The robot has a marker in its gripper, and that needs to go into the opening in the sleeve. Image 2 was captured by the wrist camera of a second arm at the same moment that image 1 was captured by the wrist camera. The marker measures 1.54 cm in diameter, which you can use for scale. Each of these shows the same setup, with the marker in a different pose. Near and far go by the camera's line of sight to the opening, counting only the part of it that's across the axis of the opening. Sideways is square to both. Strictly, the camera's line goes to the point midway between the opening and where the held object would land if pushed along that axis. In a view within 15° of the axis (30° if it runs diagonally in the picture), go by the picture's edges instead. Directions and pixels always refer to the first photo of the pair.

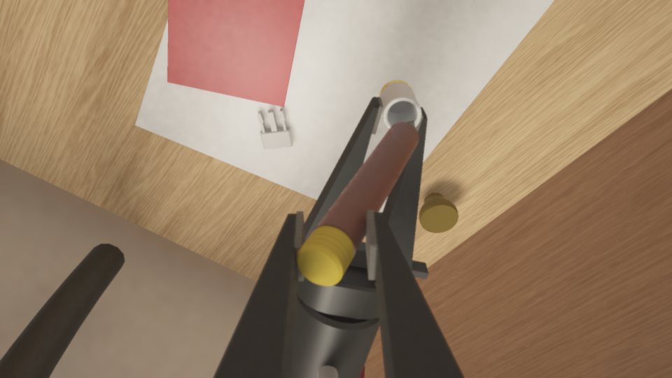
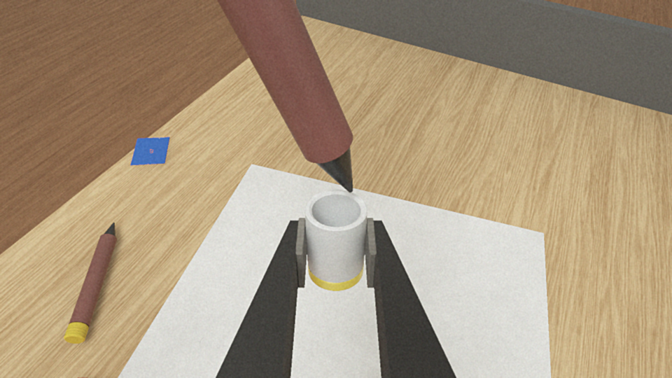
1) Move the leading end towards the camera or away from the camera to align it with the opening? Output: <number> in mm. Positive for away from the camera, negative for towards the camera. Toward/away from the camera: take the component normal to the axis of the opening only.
-2.5
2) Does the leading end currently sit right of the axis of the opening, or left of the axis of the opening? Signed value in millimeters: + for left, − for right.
-3.9
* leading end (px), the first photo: (412, 122)
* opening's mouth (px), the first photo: (402, 115)

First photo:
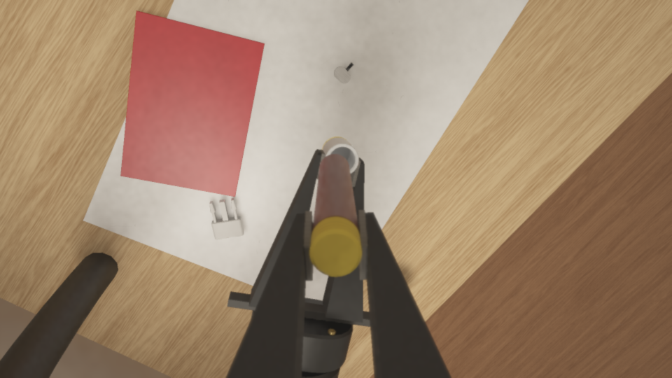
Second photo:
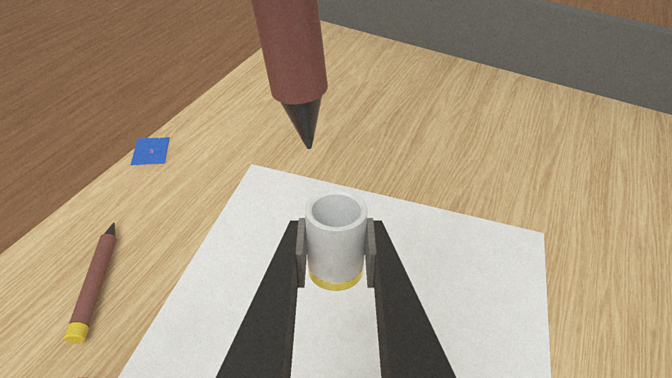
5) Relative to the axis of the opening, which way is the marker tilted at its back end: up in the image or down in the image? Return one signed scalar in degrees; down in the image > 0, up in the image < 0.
2.0
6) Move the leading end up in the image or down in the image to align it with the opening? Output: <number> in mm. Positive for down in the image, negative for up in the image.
4.5
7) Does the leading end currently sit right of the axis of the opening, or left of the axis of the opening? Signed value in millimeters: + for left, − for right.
7.4
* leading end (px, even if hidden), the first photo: (334, 159)
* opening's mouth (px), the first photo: (342, 160)

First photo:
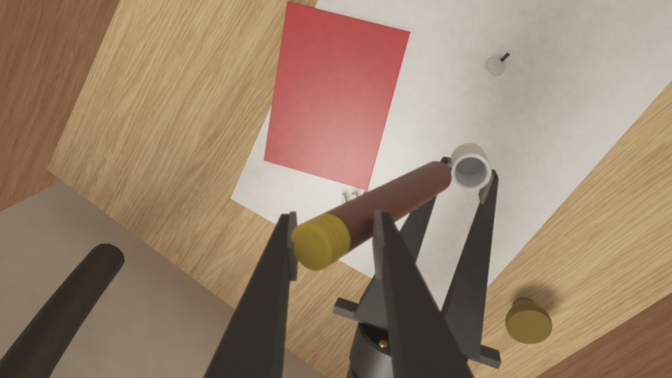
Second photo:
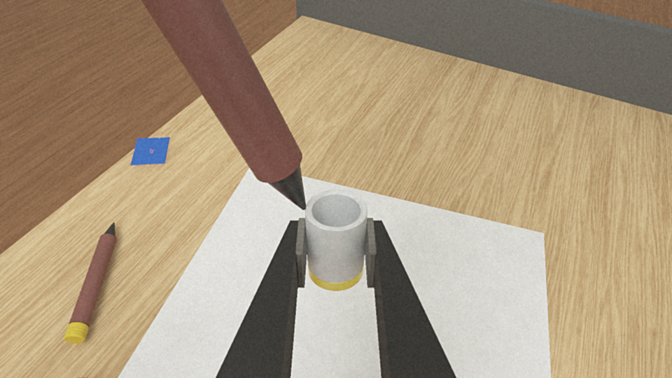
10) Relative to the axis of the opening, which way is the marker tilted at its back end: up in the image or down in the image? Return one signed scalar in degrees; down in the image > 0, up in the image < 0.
-0.3
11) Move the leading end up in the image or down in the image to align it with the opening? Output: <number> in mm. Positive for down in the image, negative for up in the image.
1.7
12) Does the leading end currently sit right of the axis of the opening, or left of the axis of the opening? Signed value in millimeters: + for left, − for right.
10.2
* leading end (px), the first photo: (450, 168)
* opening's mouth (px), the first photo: (470, 172)

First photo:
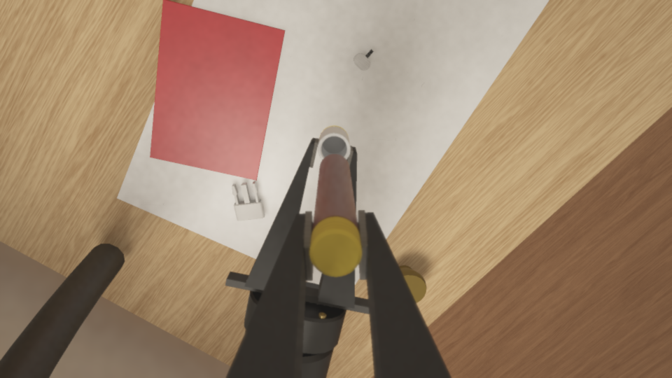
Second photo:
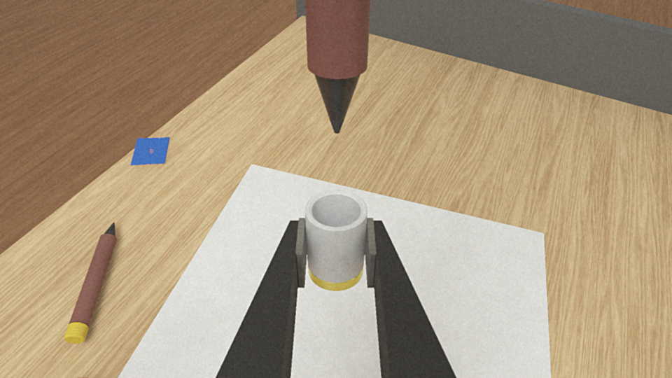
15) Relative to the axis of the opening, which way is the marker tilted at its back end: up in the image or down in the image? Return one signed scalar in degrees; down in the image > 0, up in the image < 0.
0.0
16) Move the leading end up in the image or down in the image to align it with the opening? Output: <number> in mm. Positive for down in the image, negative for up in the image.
0.0
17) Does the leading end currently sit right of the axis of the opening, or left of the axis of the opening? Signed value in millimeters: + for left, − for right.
0.0
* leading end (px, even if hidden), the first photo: (334, 159)
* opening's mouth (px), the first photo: (334, 149)

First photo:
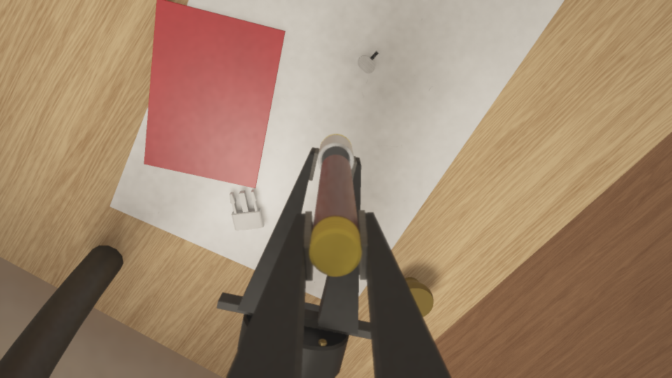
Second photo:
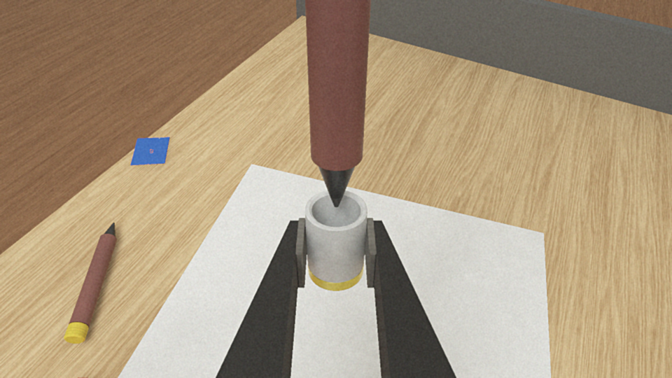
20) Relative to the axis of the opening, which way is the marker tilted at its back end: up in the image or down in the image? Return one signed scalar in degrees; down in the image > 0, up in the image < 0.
0.0
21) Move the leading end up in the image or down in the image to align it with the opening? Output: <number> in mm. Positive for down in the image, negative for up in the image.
0.1
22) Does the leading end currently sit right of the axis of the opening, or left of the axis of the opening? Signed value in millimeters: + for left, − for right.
-0.1
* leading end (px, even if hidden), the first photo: (335, 160)
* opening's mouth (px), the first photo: (335, 160)
